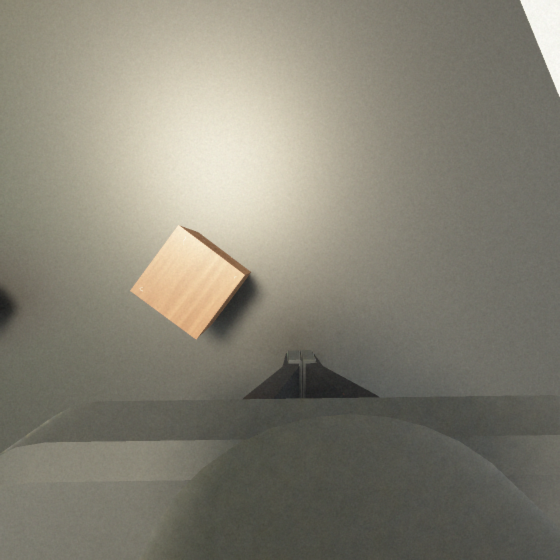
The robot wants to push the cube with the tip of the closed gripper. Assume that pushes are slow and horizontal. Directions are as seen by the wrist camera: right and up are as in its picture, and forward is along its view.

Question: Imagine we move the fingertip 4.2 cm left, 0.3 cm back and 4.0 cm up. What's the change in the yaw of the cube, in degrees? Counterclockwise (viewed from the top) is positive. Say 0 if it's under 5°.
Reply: 0

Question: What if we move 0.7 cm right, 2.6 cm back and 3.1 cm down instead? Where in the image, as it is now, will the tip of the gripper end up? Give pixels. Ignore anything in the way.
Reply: (321, 468)
